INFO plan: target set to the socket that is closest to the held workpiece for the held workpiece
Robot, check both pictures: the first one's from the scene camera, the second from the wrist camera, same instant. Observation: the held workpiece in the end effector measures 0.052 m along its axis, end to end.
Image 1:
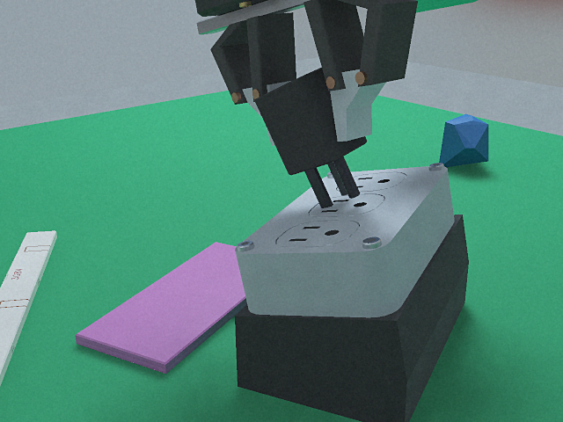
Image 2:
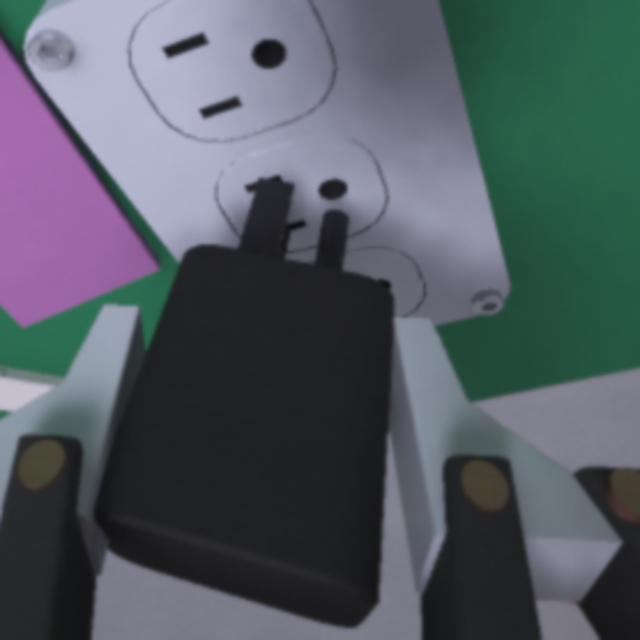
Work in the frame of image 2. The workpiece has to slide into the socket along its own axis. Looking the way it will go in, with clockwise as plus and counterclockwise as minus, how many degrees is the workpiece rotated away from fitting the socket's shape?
+23.1°

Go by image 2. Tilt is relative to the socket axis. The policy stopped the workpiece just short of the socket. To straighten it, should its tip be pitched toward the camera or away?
Its tip should be pitched away from the camera.

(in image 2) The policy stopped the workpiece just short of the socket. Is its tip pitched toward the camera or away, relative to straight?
Its tip is pitched toward the camera.

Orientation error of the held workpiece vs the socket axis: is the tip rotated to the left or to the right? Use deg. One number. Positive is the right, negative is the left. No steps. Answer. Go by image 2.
15.0

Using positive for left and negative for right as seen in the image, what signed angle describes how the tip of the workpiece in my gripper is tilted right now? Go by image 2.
-15.0°

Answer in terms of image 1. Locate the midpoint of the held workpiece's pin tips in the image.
(345, 198)

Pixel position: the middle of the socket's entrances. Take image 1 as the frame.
(346, 205)

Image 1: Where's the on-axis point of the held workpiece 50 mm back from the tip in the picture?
(294, 86)

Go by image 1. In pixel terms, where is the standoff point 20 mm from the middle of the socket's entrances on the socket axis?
(338, 158)

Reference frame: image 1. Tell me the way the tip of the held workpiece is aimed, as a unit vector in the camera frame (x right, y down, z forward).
[0.42, 0.90, 0.14]

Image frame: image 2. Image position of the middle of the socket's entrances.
(302, 198)

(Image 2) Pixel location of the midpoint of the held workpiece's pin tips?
(304, 209)

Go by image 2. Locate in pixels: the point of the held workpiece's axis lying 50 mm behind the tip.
(231, 552)

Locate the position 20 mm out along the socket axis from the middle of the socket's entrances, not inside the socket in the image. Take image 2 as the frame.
(313, 293)

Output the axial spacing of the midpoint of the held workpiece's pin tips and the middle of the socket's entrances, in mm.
2.8 mm

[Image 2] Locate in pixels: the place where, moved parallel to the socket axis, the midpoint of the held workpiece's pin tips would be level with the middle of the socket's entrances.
(302, 198)

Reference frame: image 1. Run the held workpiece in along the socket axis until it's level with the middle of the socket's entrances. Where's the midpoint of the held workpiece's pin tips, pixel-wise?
(346, 205)

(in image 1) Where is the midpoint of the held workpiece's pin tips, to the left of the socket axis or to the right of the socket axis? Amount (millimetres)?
right, 0.1 mm
